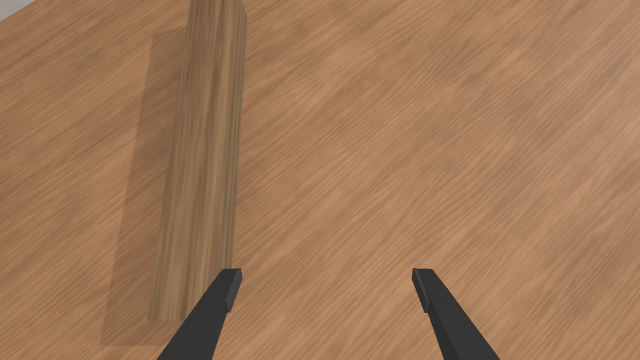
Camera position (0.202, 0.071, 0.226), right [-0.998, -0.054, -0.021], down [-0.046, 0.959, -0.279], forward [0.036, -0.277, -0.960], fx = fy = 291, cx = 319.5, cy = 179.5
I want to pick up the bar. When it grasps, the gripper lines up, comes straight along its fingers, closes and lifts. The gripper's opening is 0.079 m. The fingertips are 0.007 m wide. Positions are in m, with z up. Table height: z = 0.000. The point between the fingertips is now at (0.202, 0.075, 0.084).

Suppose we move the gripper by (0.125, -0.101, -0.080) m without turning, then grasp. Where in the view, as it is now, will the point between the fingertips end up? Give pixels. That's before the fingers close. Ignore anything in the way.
(183, 135)

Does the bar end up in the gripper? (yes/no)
no

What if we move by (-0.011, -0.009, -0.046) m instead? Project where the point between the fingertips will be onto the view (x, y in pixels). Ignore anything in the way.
(344, 256)
